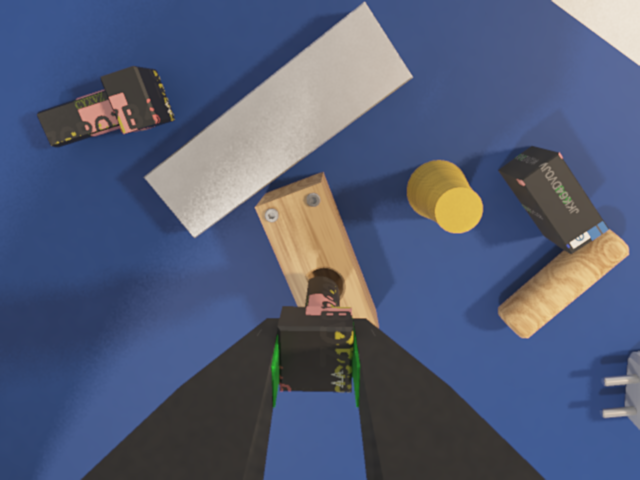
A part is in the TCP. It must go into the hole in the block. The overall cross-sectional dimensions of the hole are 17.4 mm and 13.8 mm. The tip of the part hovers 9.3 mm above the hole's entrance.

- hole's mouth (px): [324, 286]
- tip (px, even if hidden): [319, 294]
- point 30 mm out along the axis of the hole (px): [321, 317]
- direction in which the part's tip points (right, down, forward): [0.03, -0.29, 0.96]
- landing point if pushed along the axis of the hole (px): [320, 285]
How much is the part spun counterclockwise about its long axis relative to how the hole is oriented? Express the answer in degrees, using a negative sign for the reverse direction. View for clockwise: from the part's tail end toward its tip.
-21
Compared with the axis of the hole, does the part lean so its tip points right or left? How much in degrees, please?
0°
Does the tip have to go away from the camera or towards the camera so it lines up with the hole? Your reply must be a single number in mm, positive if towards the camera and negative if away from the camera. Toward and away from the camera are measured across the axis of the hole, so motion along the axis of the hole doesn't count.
-0.5
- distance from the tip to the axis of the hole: 1.6 mm
